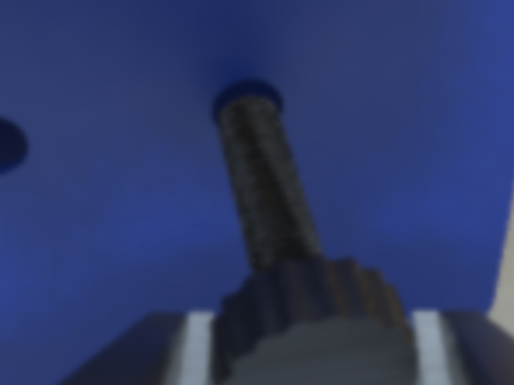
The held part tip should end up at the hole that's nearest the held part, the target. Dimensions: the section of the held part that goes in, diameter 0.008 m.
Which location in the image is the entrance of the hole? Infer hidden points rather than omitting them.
(247, 109)
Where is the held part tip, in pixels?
(248, 122)
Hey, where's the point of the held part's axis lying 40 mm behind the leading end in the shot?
(316, 367)
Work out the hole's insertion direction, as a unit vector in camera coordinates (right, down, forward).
[-0.23, -0.70, 0.68]
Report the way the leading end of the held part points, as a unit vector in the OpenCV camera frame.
[-0.21, -0.68, 0.70]
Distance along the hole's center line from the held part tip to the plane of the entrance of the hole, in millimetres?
2 mm
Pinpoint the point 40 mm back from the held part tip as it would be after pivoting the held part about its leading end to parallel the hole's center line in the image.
(324, 374)
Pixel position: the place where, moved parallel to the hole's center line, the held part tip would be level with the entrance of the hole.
(246, 114)
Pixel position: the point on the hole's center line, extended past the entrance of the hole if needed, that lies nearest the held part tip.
(249, 117)
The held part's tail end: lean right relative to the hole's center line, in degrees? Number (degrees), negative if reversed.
-0.8
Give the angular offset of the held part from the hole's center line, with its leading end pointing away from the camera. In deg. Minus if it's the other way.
2.0
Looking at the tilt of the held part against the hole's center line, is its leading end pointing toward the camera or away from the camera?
away
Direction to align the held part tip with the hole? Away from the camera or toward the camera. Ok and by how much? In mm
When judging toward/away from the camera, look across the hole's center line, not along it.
toward, 1 mm
